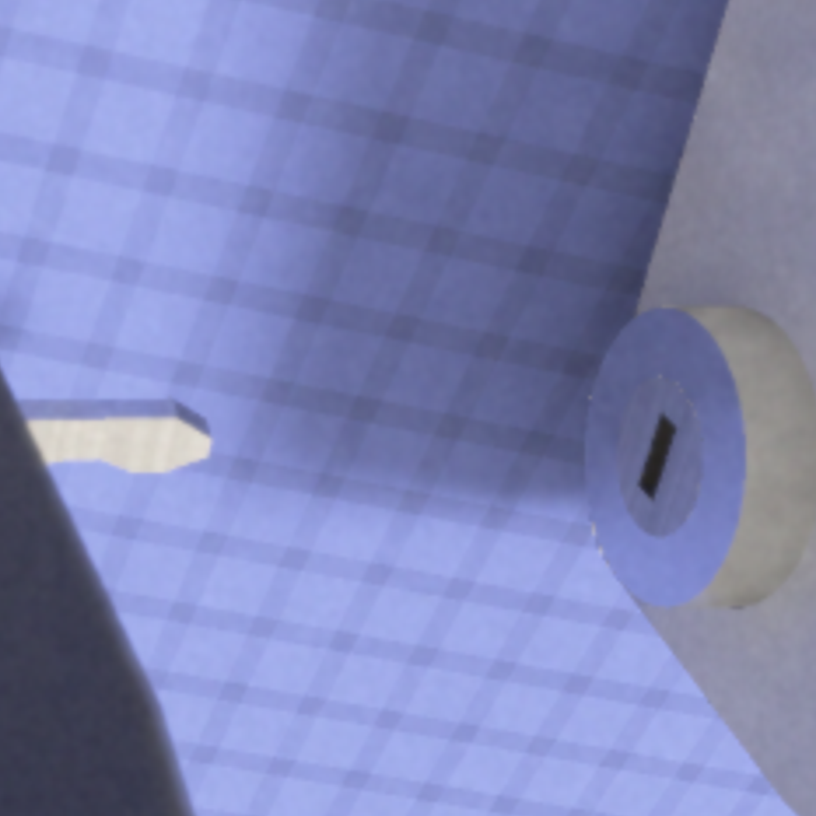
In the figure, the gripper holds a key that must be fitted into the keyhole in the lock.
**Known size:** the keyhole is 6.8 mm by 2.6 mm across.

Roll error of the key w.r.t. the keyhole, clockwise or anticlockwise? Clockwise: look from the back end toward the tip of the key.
clockwise

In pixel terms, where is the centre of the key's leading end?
(207, 437)

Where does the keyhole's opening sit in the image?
(657, 457)

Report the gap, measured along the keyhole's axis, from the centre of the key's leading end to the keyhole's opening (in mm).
35.0

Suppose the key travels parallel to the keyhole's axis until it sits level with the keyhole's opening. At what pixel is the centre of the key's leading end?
(655, 436)

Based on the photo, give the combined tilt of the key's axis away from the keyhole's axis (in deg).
0.2
